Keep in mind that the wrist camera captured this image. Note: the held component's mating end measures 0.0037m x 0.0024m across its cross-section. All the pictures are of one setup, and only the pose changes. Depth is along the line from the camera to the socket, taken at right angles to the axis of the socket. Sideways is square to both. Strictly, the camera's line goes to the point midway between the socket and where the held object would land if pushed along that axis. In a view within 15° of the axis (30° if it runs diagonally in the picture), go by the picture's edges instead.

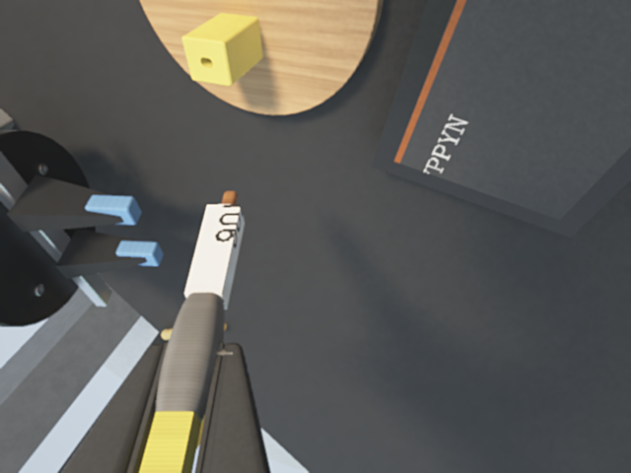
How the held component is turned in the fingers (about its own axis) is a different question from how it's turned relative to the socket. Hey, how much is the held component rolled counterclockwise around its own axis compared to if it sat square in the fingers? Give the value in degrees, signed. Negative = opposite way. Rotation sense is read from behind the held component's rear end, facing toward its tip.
0
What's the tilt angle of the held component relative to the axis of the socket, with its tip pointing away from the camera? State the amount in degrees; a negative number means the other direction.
+16
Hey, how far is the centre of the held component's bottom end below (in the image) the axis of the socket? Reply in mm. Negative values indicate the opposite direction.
+28.0
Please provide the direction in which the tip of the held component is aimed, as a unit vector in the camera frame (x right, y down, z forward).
[0.01, -0.72, 0.69]
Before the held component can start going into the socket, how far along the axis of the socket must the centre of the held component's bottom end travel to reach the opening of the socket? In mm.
20.9 mm

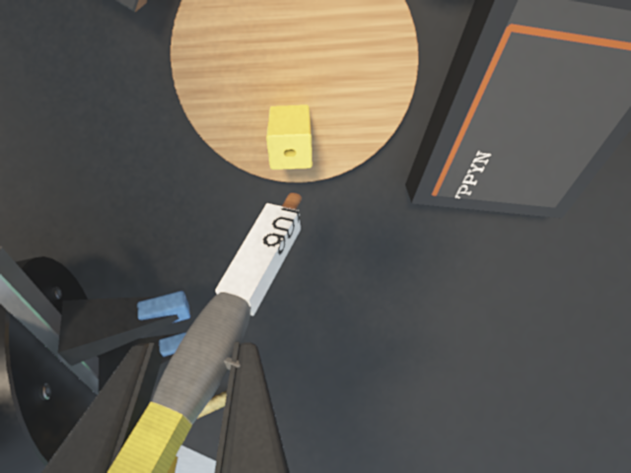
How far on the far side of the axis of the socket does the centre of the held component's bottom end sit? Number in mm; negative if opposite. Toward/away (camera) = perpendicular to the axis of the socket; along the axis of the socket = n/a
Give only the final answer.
+1.2
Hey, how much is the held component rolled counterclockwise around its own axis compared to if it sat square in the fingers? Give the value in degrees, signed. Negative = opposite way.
+1
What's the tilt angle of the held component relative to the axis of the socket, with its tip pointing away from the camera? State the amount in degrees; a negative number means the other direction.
-6
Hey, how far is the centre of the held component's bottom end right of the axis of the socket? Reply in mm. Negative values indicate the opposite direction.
+1.7
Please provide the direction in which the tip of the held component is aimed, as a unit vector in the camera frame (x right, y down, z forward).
[0.34, -0.70, 0.63]
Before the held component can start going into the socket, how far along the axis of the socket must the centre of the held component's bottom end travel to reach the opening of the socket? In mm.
20.0 mm

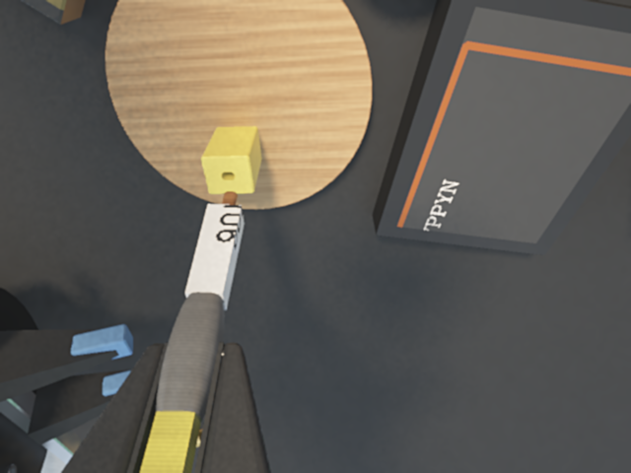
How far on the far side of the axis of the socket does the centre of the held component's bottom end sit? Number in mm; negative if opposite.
+2.9
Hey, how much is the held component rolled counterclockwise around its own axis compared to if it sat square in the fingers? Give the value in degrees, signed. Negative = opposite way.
-4
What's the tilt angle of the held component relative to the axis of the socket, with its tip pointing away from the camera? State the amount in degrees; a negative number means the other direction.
-7
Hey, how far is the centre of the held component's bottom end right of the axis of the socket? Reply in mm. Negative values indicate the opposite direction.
+2.2
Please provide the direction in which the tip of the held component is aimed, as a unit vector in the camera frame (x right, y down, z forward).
[0.01, -0.72, 0.69]
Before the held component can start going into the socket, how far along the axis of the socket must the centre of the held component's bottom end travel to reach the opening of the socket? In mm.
3.7 mm
